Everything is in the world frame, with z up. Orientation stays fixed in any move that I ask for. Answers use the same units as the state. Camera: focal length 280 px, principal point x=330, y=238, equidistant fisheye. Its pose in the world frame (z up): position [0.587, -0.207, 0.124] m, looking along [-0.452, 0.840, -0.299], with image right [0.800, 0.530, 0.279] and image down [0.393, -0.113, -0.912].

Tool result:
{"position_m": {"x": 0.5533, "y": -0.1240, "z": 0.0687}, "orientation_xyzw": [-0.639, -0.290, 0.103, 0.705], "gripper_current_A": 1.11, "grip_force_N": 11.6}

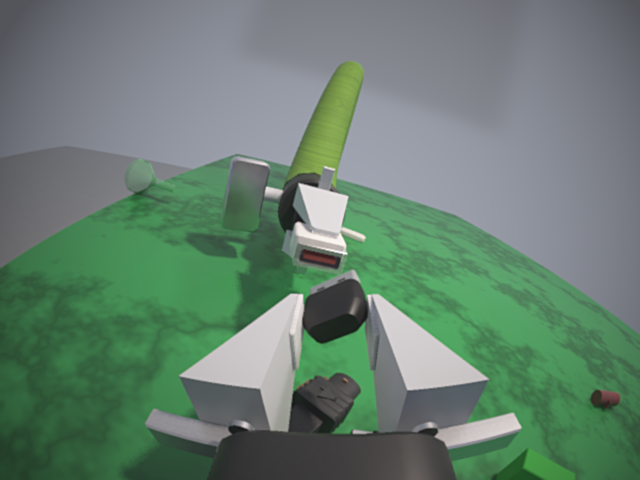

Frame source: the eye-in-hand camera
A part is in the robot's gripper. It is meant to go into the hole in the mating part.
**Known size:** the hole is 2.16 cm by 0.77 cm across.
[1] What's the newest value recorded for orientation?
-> [-0.639, -0.290, 0.103, 0.705]
